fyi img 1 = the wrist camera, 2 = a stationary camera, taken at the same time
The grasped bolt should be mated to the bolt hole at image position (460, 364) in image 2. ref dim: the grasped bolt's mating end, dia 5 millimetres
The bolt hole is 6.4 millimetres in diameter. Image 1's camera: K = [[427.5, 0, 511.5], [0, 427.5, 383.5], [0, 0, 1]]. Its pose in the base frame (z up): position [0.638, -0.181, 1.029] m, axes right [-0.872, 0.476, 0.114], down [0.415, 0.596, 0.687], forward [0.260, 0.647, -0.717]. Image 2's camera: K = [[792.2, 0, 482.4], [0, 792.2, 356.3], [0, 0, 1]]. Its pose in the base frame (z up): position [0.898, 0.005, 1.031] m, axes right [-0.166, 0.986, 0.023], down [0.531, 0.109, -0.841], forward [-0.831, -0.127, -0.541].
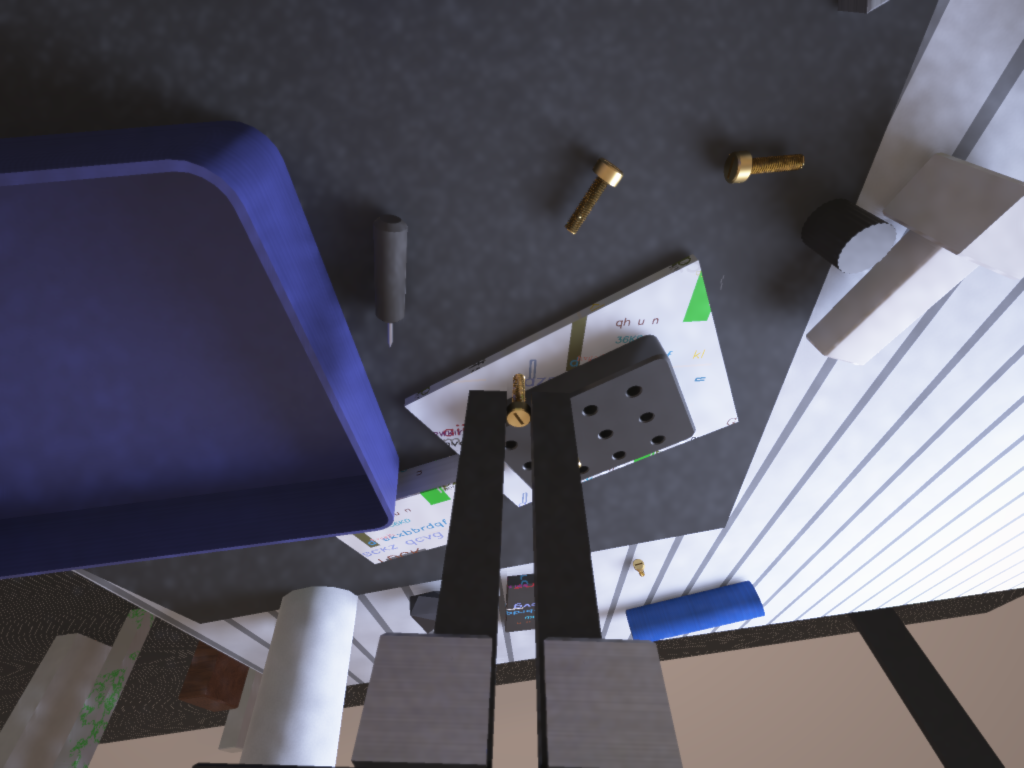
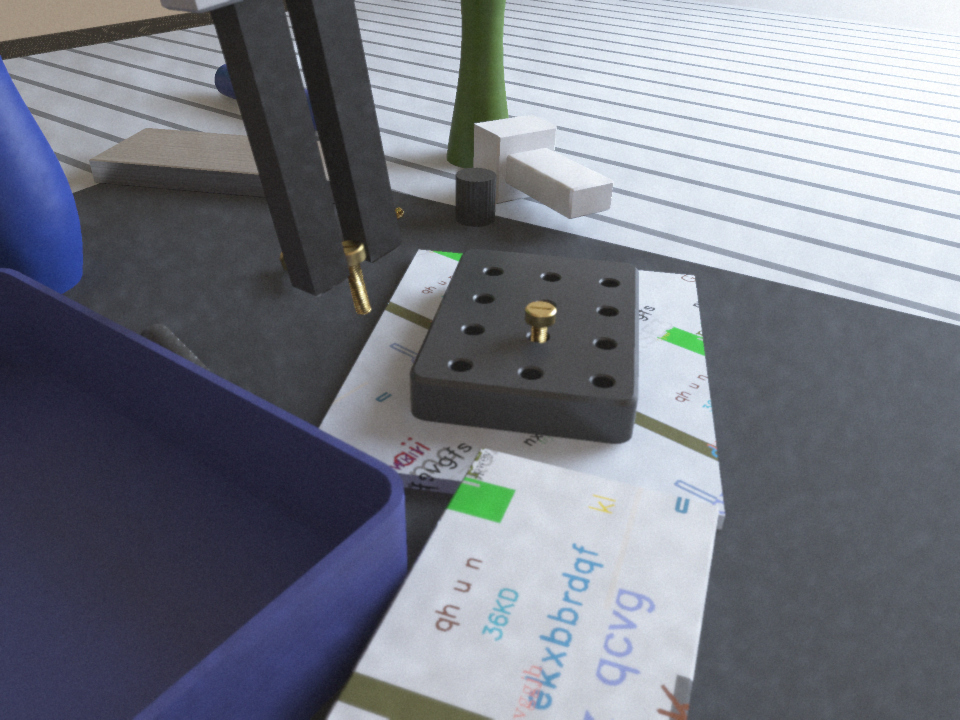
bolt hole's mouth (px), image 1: (510, 445)
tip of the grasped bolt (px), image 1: (518, 378)
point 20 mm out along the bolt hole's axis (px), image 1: (515, 480)
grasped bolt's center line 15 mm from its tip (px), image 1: (518, 402)
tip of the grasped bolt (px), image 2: (363, 310)
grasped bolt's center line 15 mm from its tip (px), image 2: (353, 271)
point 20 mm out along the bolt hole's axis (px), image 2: (461, 306)
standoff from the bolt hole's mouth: 0 mm
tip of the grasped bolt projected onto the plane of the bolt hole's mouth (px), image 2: (363, 312)
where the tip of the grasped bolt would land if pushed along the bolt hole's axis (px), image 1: (518, 377)

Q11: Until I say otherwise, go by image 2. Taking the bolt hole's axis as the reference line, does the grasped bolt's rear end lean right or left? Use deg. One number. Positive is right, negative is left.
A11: -8

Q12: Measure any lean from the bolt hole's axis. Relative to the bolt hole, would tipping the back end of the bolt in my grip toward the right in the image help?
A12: Yes

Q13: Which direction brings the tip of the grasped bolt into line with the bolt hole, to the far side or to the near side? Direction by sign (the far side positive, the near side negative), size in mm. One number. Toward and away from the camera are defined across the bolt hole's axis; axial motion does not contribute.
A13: -33

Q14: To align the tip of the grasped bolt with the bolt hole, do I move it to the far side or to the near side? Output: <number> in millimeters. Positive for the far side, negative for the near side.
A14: -33

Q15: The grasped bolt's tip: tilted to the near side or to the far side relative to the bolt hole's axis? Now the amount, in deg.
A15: 3° to the far side
